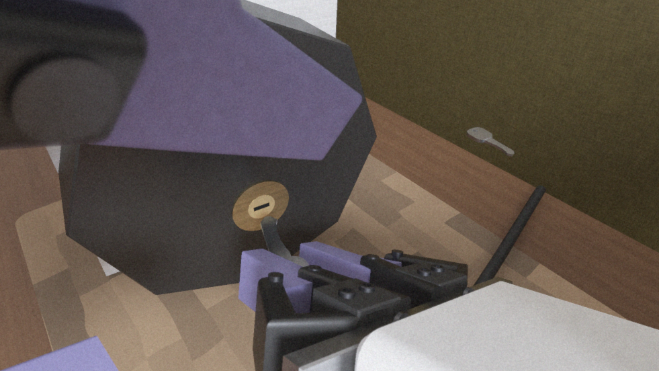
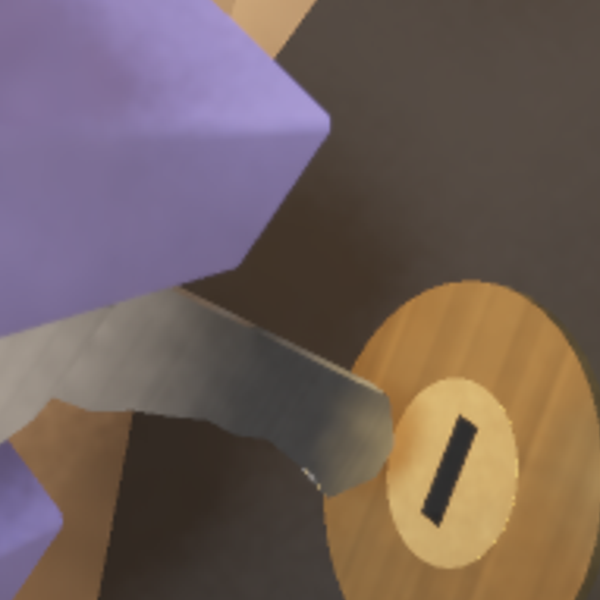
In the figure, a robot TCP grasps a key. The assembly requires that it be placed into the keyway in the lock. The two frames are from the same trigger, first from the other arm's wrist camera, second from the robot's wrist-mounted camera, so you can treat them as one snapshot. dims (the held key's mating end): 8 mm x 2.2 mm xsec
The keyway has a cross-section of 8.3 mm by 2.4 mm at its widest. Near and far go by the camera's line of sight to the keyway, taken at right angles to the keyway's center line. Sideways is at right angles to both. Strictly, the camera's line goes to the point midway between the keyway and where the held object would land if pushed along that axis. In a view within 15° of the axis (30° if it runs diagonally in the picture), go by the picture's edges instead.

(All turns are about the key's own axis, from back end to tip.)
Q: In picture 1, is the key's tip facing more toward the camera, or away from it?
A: away
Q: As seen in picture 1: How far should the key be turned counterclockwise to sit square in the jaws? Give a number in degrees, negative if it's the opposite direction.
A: -23
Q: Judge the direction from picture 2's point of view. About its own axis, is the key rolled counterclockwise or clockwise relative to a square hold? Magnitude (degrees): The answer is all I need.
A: counterclockwise, 23°
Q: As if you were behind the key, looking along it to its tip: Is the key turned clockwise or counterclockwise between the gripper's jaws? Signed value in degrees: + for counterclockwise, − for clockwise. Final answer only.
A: +23
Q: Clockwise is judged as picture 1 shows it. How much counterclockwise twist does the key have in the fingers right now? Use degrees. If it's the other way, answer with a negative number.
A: +23
